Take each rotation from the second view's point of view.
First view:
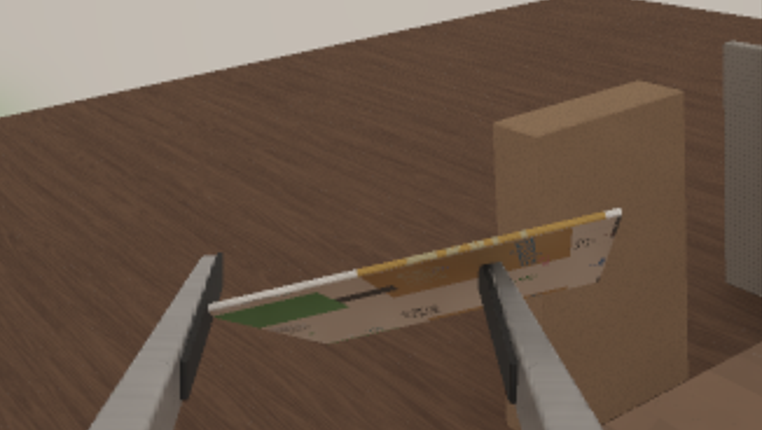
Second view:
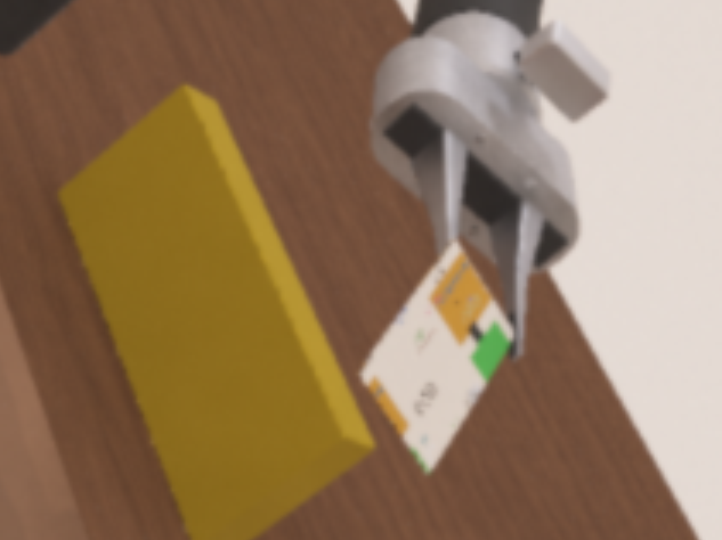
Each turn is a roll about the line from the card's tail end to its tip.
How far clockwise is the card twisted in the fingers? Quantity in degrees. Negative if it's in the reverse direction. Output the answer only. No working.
+12.4
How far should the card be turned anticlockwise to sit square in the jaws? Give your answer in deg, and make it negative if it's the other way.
+12.4
